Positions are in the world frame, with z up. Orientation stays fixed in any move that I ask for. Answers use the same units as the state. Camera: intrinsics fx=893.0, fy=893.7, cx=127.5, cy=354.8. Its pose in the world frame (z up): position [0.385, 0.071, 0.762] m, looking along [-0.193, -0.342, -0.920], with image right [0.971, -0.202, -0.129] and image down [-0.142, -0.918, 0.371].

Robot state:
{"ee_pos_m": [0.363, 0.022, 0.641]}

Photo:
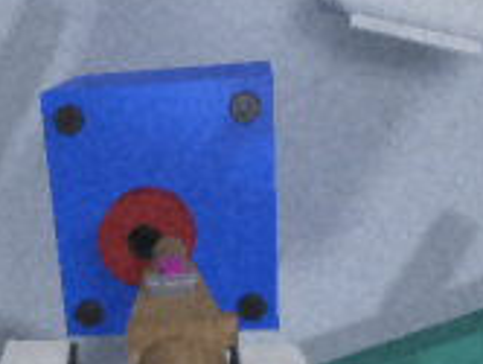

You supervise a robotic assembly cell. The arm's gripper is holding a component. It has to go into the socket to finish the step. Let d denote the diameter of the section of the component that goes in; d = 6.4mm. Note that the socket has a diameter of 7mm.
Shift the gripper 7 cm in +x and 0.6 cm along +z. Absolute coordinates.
[0.433, 0.022, 0.647]
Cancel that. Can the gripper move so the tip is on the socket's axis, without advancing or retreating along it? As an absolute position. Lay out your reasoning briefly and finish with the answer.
Now at [0.363, 0.022, 0.641]
Move by [-0.005, 0.001, 0.000]
x: 0.363 - 0.005 = 0.358
y: 0.022 + 0.001 = 0.023
z: 0.641 + 0.000 = 0.641
Answer: [0.358, 0.023, 0.641]
